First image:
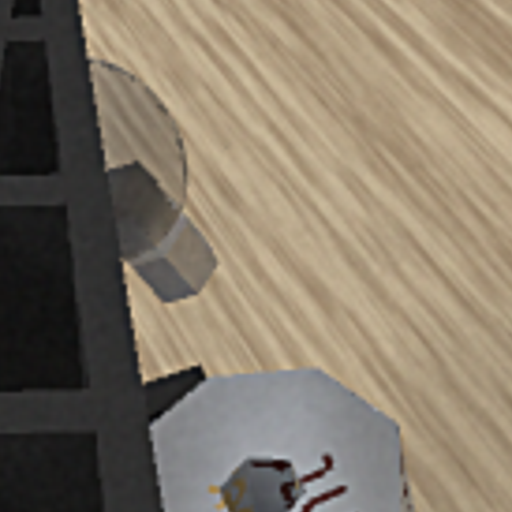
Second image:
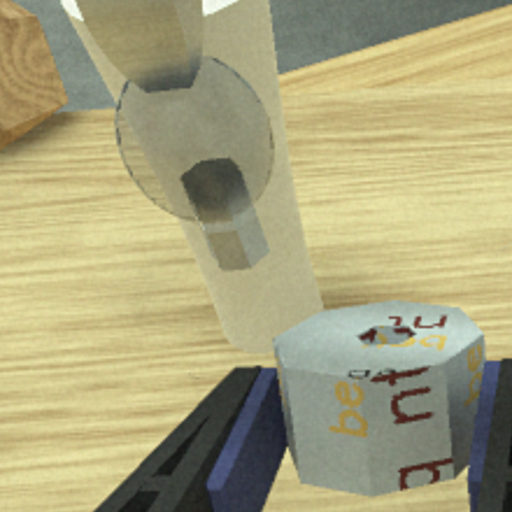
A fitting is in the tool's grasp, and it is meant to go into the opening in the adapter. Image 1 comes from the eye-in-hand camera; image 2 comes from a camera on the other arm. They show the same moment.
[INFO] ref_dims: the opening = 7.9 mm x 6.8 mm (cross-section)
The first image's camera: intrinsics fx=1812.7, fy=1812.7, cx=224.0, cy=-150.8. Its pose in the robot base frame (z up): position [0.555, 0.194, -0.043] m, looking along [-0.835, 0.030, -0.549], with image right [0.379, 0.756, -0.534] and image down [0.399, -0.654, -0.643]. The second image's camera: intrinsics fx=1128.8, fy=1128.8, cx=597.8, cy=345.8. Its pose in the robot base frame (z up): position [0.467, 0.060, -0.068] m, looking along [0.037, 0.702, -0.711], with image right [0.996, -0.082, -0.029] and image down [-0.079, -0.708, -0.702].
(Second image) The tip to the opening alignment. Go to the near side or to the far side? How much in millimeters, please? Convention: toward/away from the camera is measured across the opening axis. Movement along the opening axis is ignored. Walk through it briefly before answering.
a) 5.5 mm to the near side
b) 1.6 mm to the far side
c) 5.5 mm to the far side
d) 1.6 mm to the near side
The second image: tip at (241, 255), opening at (386, 334)
The first image: tip at (187, 272), opening at (261, 490)
Let g be the gap along the axis, d the offset away from the second image's camera, and s the offset to the right in the second image
s ≈ -16.5 mm
In the second image it looks 11.7 mm out along the axis: 0.94 g + 0.35 d + 0.02 s = 11.7
In the first image it looks -1.8 mm across the axis (right is positive): 0.91 d + 0.41 s = -1.8
Solving: g = 10.8 mm, d = 5.5 mm
Answer: a

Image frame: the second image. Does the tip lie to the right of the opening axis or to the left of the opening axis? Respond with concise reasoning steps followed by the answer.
Tip at (241, 255), opening at (386, 334)
Gap along the axis ≈ 10.8 mm
Pushed straight in, it lands at (253, 336)
Its miss has a component of 131.8 px left
Scale that way ≈ 8.01 px/mm
Offset = 131.8 / 8.01 = 16.5 mm
Answer: Left

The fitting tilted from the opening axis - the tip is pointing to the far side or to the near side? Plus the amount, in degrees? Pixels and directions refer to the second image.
19° to the far side
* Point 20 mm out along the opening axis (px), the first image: (221, 331)
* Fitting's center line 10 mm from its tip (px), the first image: (129, 207)
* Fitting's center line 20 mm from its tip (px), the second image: (187, 115)
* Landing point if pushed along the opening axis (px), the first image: (208, 353)
